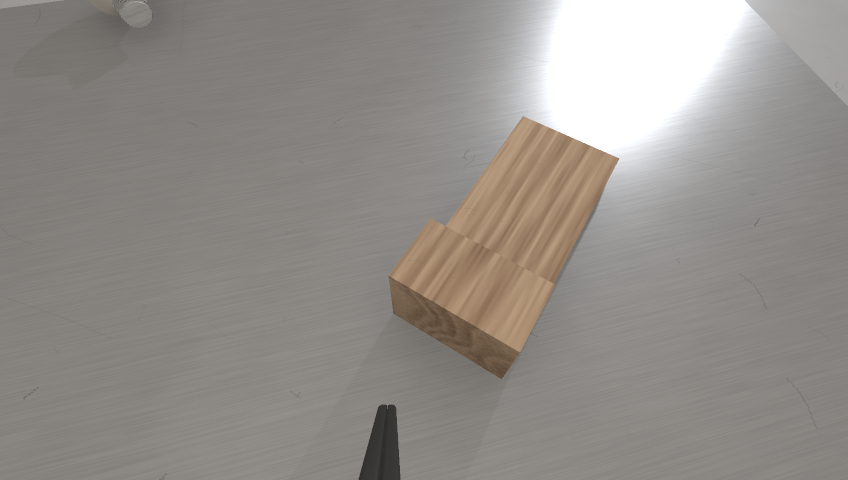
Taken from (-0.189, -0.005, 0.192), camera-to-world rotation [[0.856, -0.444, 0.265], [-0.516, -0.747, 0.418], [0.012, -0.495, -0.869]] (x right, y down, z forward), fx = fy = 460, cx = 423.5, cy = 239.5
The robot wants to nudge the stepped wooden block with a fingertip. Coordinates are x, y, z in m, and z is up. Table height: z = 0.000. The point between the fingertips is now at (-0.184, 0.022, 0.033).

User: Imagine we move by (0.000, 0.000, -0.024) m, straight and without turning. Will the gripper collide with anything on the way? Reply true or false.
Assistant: false
